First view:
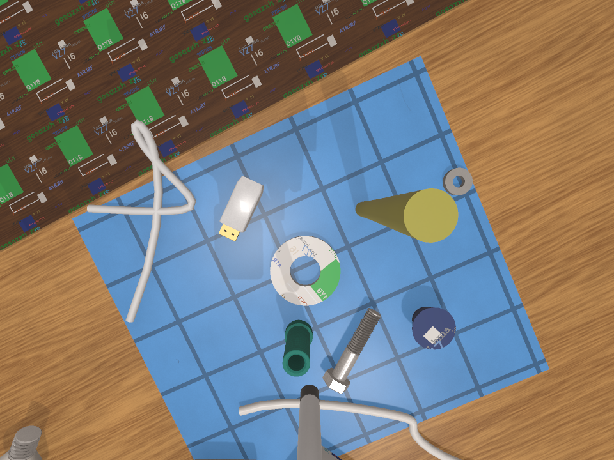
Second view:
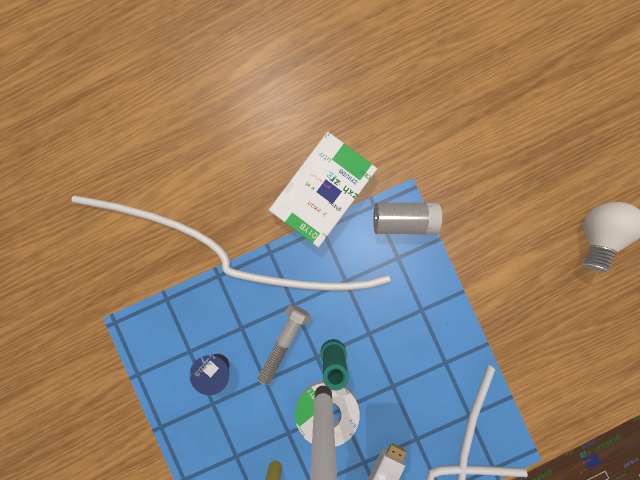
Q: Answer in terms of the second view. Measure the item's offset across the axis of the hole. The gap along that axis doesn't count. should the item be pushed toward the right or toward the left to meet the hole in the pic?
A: toward the right
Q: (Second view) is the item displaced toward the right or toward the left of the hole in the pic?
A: toward the left
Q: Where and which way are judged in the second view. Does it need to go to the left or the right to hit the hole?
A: right
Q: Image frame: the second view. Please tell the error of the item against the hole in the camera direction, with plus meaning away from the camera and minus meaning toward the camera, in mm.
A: -3 mm
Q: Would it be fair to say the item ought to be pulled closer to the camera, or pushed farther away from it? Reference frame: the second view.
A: pushed
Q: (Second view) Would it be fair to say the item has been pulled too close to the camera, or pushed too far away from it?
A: pulled
